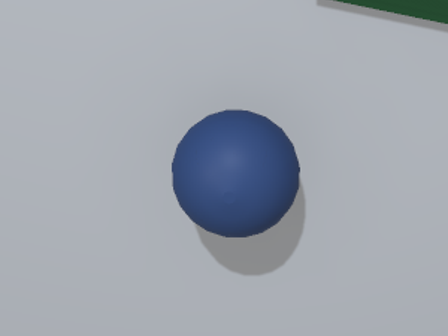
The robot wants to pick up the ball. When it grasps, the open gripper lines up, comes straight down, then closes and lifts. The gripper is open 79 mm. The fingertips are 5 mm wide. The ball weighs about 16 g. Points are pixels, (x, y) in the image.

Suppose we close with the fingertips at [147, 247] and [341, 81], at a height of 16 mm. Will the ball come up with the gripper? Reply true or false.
true
